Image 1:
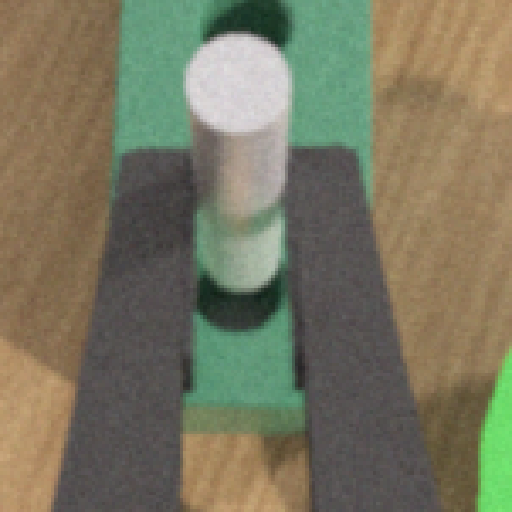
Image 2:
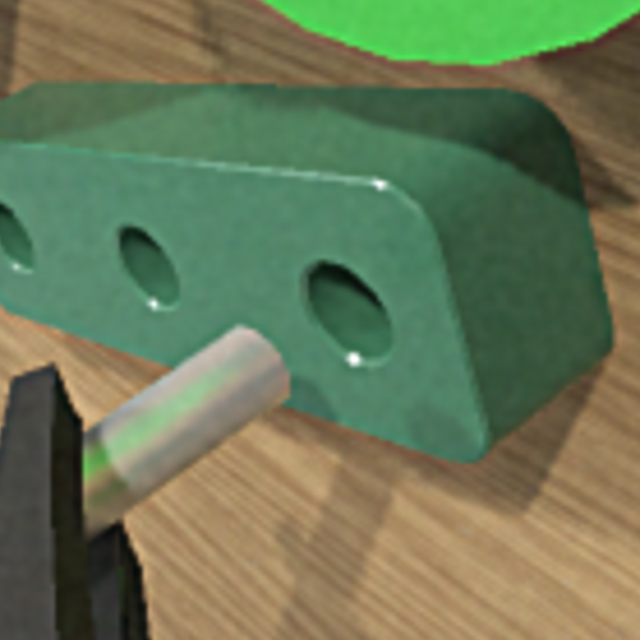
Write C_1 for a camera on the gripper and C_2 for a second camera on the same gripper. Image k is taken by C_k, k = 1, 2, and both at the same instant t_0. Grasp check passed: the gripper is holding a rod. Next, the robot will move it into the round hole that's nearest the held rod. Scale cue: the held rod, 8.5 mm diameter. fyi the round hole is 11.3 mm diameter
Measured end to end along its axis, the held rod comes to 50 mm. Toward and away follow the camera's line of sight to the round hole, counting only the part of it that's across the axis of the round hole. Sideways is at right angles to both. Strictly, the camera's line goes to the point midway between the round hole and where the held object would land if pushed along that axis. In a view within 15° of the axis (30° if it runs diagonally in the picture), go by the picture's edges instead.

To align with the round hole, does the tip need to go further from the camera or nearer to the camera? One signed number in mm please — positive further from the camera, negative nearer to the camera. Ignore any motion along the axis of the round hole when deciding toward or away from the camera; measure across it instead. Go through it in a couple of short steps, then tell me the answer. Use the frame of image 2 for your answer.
Image 2: tip at x=258, y=364, round hole at x=345, y=314
Image 1: tip at x=241, y=254, round hole at x=236, y=285
Let g be the gap along the axis, d the offset away from image 2's camera, and s the offset downward in image 2
s ≈ -0.9 mm
In image 2 it looks 9.5 mm out along the axis: 0.83 g + 0.56 d = 9.5
In image 1 it looks 3.5 mm out along the axis: 0.25 g + 0.84 d - 0.48 s = 3.5
Solving: g = 11.2 mm, d = 0.3 mm
Answer: -0.3
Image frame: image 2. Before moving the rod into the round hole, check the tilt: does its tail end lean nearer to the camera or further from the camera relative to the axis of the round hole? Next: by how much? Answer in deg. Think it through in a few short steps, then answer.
Tip at x=258, y=364
20 mm back along its center line: x=104, y=472
If it were straight, that would be at x=104, y=472
The difference has a component of 0.0 px nearer to the camera
At about 3.96 px/mm, that's 0.0 / 3.96 = 0.0 mm
Its tail end leans asin(0.0 / 20) = 0° that way
Answer: 0°
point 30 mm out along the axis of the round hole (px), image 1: x=233, y=208
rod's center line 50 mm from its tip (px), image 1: x=238, y=84
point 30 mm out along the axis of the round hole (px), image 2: x=122, y=471
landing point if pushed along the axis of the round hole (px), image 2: x=339, y=308
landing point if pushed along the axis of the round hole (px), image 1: x=241, y=280
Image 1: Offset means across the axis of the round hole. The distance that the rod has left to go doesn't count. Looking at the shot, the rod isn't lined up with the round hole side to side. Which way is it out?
Right
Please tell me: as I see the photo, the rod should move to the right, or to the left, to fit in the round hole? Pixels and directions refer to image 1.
To the left
